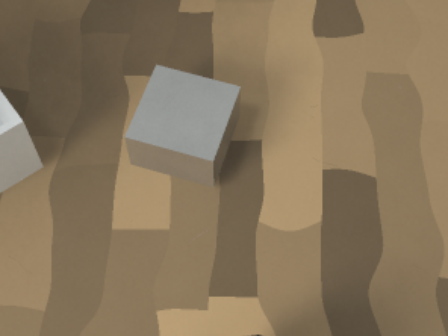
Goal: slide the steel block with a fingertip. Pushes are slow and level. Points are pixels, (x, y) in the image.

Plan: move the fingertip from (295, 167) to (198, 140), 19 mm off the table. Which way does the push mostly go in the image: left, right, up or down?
left

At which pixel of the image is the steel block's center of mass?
(185, 126)

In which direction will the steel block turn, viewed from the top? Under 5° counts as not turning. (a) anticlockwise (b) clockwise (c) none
b
